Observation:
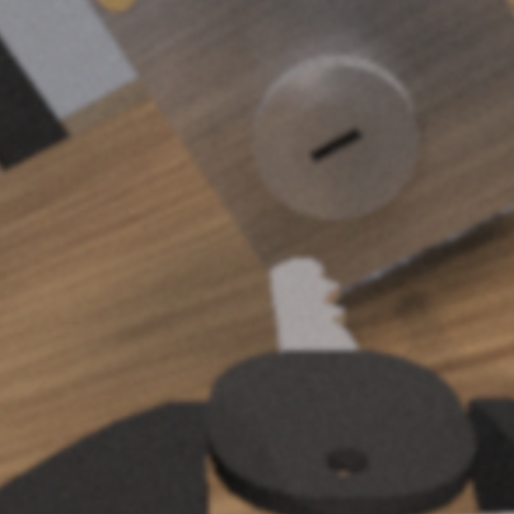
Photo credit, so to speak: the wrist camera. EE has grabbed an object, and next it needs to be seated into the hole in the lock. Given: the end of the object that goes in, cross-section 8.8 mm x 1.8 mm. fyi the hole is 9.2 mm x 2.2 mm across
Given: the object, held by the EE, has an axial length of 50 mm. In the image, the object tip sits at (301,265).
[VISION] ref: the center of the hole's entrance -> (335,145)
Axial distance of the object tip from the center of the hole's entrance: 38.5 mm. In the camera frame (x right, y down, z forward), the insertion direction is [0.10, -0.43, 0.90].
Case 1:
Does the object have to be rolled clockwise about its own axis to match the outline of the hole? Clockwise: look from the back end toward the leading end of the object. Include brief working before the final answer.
Across its leading end, its midline runs from (292,265) to (311,265)
Matched to the hole, that would run from (293,270) to (310,260)
So it's rolled about 32° clockwise
Answer: No
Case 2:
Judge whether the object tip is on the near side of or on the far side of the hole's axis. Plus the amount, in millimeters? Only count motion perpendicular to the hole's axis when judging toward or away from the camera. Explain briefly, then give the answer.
Leading end at (301,265), hole at (335,145)
Gap along the axis ≈ 38.5 mm
Pushed straight in, it lands at (304,161)
Its miss has a component of 15.2 px to the far side
Scale that way ≈ 5.6 px/mm
Offset = 15.2 / 5.6 = 2.7 mm
Answer: Far side, 2.7 mm
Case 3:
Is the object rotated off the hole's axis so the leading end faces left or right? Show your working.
Leading end at (301,265)
30 mm back along its center line: (327,386)
If it were straight, that would be at (298,394)
The difference has a component of 29.3 px right
At about 9.55 px/mm, that's 29.3 / 9.55 = 3.1 mm
Its back end leans asin(3.1 / 30) = 6° that way, so its leading end points left
Answer: Left
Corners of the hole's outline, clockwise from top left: (308,153), (356,126), (363,137), (314,163)
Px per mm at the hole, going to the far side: 5.7
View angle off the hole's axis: 20°
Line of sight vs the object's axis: 26°
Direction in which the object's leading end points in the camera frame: [0.00, -0.40, 0.92]
